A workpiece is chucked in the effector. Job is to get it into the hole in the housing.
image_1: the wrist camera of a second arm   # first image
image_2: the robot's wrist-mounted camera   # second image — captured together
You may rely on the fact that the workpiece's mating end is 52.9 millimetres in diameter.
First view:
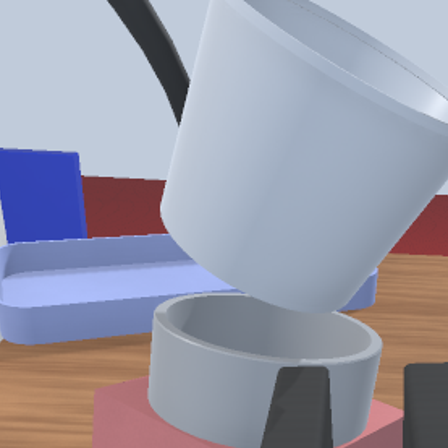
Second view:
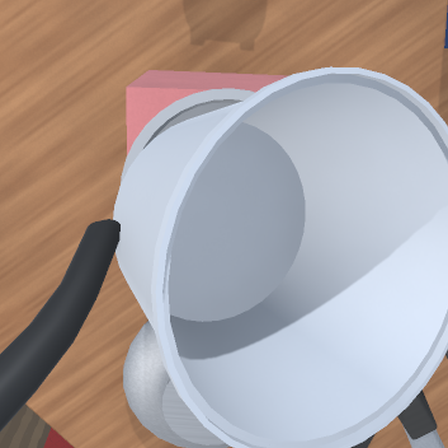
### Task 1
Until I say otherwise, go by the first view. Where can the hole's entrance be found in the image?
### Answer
(270, 323)
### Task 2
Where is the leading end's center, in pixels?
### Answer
(260, 246)
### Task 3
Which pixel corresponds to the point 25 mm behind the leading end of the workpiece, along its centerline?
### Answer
(304, 159)
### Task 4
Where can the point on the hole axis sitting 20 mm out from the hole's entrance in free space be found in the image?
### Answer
(280, 248)
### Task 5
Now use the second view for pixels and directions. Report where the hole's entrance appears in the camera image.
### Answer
(230, 196)
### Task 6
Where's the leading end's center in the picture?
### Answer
(219, 221)
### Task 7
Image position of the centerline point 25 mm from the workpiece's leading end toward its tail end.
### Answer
(270, 239)
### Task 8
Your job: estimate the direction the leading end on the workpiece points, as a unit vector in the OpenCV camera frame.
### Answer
[-0.55, -0.11, 0.83]
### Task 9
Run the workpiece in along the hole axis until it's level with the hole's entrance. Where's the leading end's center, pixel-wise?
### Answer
(217, 209)
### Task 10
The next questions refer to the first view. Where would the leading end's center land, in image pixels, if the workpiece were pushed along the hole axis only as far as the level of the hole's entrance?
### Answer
(251, 321)
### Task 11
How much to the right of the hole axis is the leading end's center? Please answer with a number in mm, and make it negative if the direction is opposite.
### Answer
-5
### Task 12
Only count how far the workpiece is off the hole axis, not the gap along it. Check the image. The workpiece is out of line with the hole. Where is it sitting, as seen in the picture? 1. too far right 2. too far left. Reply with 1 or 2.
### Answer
2
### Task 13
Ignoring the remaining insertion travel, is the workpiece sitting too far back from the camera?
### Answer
No.
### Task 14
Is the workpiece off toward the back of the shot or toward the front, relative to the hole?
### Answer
Toward the front
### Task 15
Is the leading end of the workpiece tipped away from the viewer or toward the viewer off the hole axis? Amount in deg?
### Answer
15 deg away
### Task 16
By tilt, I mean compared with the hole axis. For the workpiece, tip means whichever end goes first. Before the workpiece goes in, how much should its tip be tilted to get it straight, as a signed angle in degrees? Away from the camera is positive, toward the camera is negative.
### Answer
-15°
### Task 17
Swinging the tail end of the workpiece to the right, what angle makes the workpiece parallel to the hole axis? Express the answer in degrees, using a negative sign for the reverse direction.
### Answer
-18
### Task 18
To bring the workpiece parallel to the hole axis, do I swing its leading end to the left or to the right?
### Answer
right
